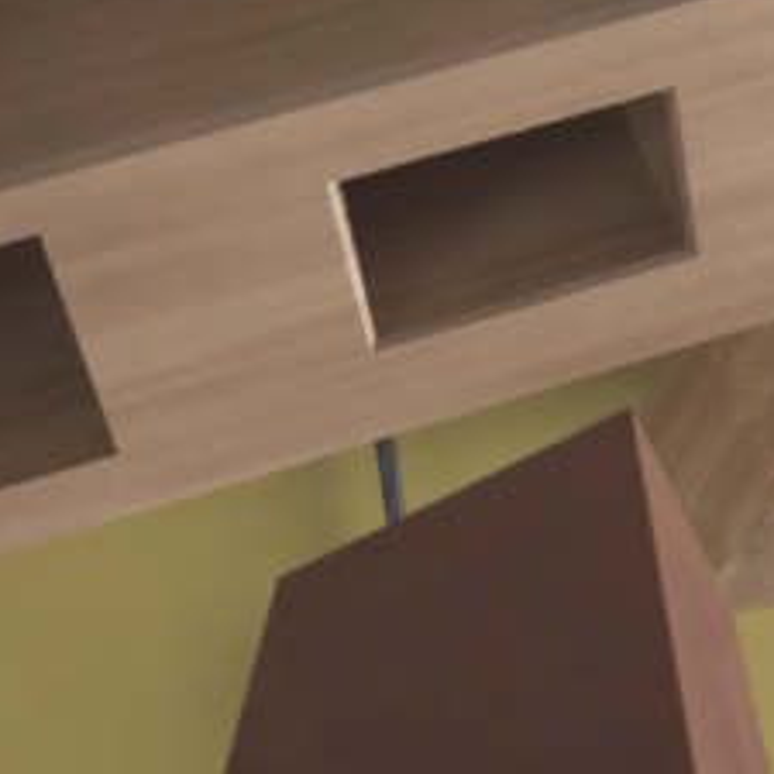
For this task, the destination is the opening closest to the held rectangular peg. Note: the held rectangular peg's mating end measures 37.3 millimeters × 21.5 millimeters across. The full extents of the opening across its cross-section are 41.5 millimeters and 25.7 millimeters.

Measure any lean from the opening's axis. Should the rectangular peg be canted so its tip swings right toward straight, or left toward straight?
Left
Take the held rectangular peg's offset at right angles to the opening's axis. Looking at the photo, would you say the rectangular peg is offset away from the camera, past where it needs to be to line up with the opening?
No
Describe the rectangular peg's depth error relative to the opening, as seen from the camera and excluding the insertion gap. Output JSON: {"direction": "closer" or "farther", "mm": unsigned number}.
{"direction": "closer", "mm": 4.1}
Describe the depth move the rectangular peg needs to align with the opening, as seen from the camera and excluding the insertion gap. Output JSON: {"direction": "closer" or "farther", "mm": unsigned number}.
{"direction": "farther", "mm": 4.1}
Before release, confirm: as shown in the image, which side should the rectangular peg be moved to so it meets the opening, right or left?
Right
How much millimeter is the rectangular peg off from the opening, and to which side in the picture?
13.8 mm to the left
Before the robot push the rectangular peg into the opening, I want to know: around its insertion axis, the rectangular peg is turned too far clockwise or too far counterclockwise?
Too far counterclockwise
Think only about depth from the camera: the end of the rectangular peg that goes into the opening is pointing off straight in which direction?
Away from the camera
